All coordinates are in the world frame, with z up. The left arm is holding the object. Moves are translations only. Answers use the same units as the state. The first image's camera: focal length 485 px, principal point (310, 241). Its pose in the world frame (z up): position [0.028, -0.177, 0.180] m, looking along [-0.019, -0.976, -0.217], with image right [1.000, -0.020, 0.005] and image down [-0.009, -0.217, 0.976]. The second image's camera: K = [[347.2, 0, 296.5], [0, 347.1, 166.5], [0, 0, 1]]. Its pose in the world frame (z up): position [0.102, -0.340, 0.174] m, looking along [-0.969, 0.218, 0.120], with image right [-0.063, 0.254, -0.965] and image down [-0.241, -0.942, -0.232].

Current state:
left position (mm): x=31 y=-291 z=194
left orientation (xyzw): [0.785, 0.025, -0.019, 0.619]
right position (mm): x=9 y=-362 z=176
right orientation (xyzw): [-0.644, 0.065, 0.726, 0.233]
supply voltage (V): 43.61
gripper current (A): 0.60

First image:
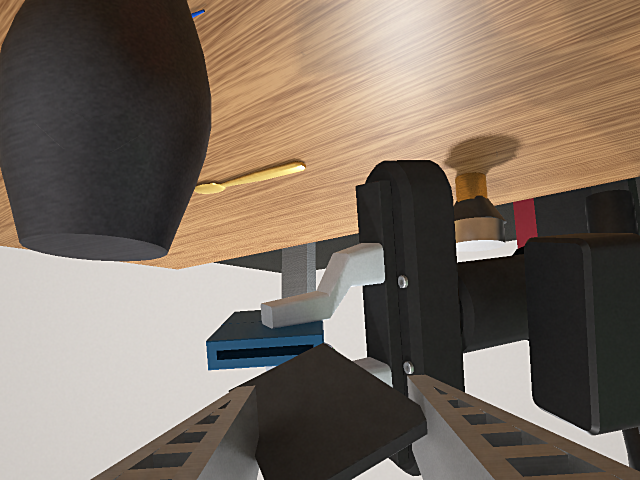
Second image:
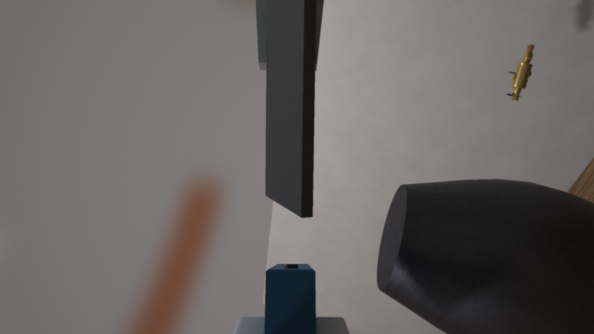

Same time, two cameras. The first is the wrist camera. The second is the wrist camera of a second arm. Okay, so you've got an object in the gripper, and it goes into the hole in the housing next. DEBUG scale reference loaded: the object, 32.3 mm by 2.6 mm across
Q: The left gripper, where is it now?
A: x=31 y=-291 z=194

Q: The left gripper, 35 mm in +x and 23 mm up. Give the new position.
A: x=66 y=-291 z=217

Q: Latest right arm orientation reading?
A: [-0.644, 0.065, 0.726, 0.233]
